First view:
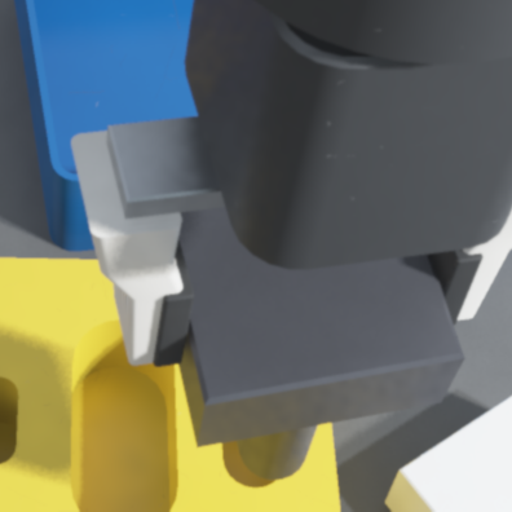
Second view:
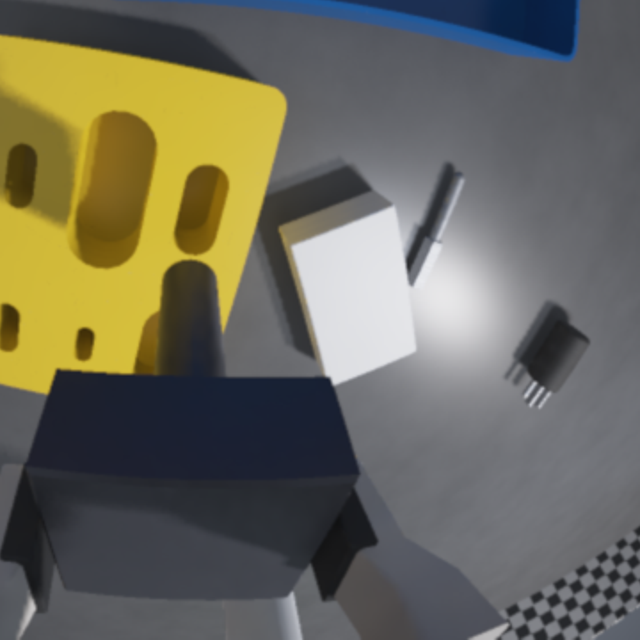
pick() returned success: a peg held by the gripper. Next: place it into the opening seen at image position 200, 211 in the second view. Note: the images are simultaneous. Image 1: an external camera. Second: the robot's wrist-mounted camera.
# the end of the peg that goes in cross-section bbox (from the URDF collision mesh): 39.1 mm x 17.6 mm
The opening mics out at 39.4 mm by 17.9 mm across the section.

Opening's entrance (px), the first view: (251, 423)
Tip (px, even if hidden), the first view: (262, 408)
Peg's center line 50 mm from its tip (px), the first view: (283, 328)
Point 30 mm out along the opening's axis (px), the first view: (264, 374)
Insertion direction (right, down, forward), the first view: [-0.07, 0.64, 0.76]
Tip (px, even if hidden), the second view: (187, 308)
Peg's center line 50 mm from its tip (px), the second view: (187, 425)
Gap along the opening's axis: 46.8 mm
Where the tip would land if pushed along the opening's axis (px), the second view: (181, 251)
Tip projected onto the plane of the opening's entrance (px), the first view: (241, 484)

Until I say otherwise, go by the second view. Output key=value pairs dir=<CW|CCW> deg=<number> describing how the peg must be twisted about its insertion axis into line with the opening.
dir=CW deg=11

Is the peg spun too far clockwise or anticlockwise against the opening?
anticlockwise

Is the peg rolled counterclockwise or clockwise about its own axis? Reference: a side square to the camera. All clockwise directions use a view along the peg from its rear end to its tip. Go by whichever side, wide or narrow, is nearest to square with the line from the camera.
Clockwise

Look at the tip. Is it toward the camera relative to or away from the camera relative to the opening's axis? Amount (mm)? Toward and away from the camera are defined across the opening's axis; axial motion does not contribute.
Away, 15.7 mm

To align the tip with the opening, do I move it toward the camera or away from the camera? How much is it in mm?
Toward, 15.7 mm

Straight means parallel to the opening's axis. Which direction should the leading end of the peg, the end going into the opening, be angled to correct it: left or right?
left

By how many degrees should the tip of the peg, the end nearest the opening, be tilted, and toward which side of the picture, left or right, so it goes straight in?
4° to the left

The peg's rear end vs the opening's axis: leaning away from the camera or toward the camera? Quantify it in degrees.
Away, 5°
